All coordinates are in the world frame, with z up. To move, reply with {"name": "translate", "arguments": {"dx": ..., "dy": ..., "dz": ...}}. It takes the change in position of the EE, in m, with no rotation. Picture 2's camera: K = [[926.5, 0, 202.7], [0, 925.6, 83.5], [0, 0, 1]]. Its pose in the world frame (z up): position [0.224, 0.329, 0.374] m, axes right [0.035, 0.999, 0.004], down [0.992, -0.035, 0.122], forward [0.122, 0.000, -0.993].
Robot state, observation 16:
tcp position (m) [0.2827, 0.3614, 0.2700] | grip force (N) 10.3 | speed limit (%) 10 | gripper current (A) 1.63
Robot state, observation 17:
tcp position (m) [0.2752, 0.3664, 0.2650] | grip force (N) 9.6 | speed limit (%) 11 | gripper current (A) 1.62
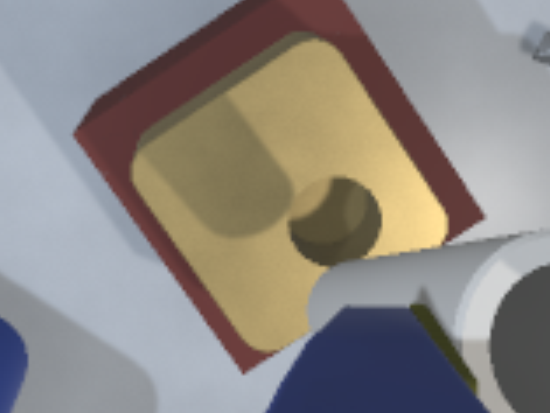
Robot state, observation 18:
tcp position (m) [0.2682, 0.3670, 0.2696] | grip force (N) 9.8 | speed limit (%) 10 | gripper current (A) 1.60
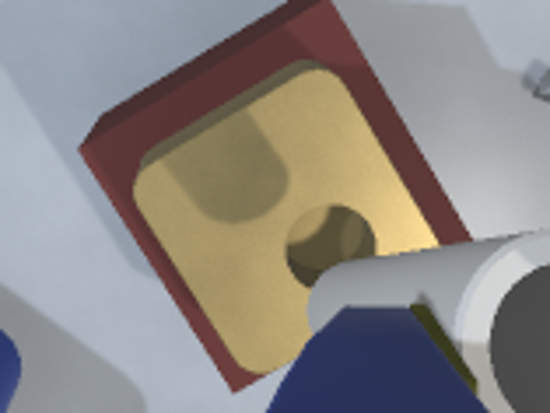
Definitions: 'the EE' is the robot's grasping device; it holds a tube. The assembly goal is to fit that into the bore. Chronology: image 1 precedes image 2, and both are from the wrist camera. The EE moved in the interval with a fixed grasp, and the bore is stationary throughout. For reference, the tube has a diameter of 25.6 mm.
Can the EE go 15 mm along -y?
{"name": "translate", "arguments": {"dx": 0.0000, "dy": -0.0150, "dz": 0.0000}}
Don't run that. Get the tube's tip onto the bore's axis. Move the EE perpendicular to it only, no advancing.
{"name": "translate", "arguments": {"dx": -0.0014, "dy": 0.0000, "dz": 0.0000}}
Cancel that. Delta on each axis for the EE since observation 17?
[-0.0070, 0.0006, 0.0046]
